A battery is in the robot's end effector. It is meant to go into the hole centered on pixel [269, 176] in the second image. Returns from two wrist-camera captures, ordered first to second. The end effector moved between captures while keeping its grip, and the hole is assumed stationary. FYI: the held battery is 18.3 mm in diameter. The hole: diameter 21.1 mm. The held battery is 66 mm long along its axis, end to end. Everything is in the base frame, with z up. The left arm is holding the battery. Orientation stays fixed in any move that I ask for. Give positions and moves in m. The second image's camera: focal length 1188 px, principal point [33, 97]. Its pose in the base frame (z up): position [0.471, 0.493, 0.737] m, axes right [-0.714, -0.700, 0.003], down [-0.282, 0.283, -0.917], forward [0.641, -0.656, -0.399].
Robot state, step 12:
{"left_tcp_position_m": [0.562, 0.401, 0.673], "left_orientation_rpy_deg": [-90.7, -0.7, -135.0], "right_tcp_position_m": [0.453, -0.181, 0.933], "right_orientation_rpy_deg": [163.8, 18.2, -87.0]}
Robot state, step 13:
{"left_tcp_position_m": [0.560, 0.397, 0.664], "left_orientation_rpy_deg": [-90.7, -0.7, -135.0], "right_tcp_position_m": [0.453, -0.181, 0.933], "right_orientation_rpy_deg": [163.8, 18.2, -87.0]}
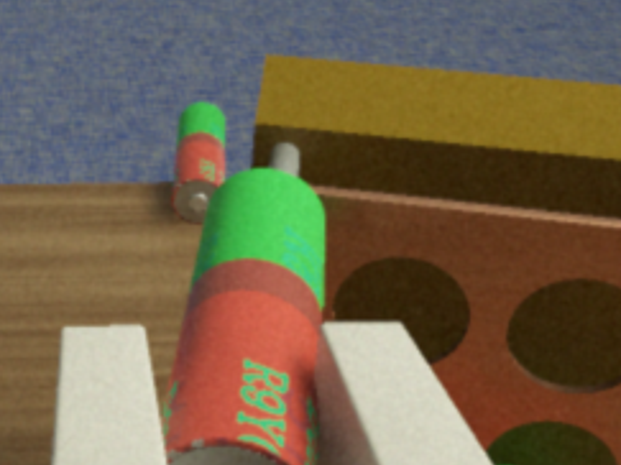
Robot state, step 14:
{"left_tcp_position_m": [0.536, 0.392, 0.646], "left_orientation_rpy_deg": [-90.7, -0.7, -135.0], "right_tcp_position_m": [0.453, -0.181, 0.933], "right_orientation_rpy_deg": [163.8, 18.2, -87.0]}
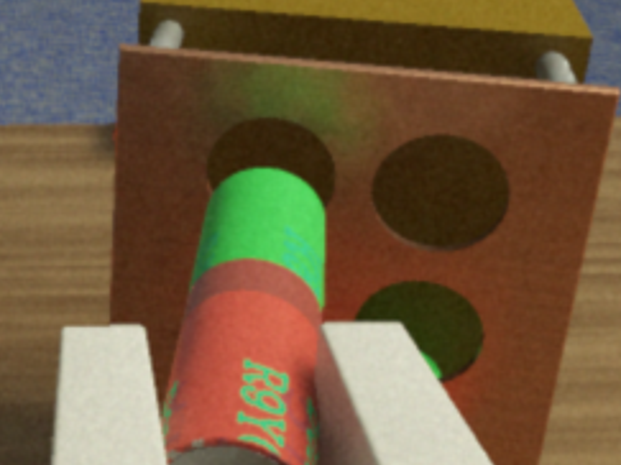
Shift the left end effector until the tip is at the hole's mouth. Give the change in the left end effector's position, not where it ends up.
[0.006, -0.010, 0.002]
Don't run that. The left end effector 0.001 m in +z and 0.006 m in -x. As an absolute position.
[0.530, 0.392, 0.647]
